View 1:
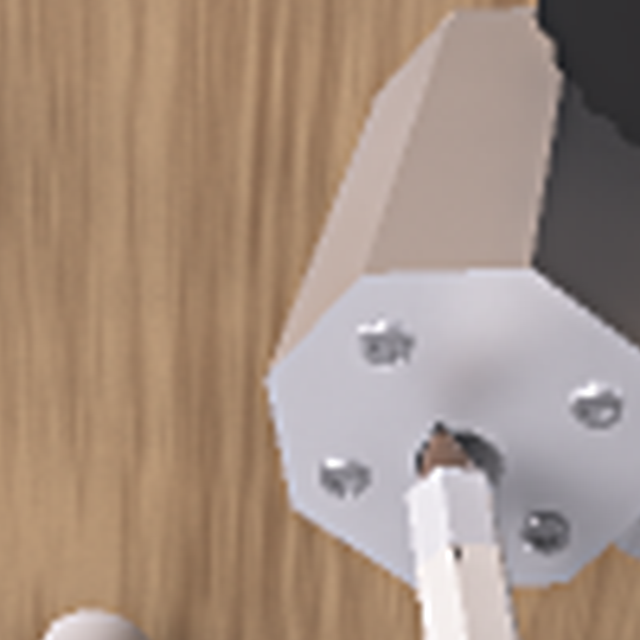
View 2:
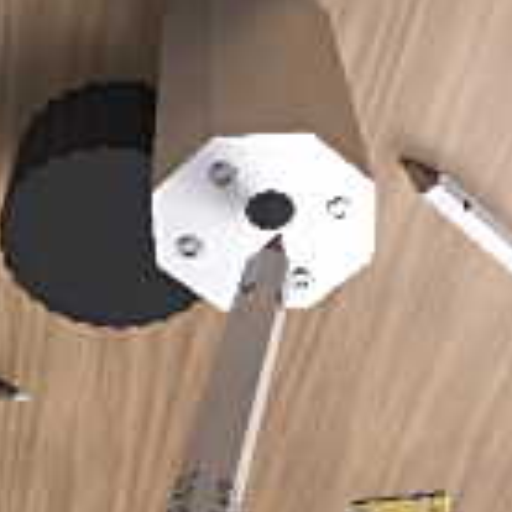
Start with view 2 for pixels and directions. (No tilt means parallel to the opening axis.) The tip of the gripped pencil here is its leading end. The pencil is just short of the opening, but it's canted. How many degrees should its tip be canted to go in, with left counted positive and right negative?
+12°

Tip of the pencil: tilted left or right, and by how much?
Right by 12°

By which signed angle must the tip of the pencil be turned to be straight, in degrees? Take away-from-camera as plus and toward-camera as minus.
-8°

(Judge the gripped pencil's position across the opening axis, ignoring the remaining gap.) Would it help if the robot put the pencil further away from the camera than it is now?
No

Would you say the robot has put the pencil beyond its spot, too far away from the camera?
Yes
